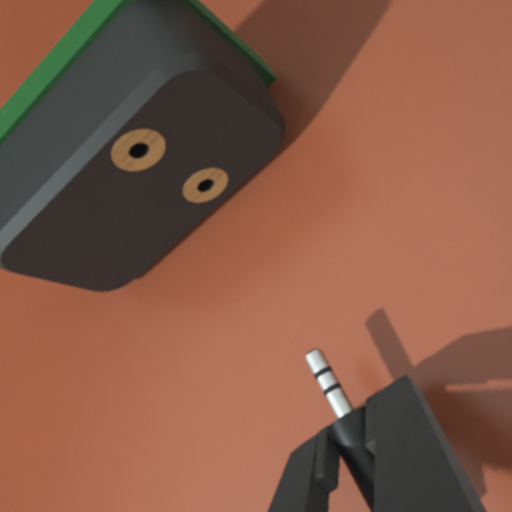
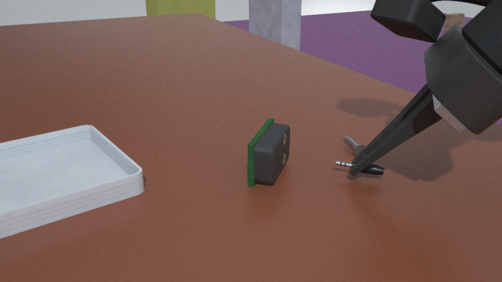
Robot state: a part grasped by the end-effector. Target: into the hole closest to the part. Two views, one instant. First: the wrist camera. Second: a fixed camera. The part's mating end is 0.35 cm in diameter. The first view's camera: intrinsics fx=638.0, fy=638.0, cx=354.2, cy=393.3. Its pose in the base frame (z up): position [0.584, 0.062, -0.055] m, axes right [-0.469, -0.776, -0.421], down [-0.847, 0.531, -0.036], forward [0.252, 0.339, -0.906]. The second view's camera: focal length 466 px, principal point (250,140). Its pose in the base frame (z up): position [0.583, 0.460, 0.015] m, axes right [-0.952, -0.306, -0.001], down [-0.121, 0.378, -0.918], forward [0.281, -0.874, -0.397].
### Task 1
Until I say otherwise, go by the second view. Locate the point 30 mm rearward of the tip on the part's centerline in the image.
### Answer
(372,169)
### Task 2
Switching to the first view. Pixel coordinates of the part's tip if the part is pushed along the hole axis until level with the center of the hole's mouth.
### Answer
(213,172)
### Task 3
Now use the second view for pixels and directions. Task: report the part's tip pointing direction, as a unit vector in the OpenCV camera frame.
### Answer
[-0.95, -0.17, 0.28]
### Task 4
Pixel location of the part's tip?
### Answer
(335,162)
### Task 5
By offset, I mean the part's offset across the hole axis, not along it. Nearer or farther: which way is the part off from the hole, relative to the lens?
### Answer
Farther
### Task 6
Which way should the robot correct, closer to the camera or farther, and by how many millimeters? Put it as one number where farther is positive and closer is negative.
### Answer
-2.6 mm
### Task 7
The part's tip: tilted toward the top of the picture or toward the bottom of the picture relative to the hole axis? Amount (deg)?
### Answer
Up, 3°
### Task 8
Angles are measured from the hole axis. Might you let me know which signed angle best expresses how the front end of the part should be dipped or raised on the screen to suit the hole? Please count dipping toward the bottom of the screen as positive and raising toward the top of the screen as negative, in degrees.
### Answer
+3°
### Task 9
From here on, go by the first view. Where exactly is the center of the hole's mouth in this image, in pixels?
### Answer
(205,185)
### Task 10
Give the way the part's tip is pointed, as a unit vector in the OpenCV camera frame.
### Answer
[-0.48, -0.85, 0.21]
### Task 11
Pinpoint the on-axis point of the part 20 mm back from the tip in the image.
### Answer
(364,447)
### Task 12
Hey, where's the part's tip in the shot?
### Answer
(311,351)
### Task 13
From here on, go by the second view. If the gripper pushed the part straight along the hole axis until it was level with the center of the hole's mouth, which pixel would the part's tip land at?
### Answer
(285,156)
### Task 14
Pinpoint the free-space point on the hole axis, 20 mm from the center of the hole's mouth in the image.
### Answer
(307,162)
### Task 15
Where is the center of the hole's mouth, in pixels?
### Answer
(284,159)
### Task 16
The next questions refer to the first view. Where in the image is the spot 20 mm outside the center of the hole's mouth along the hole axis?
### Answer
(247,263)
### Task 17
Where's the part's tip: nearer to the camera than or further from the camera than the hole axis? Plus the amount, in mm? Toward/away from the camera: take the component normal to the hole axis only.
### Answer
Nearer, 2.5 mm
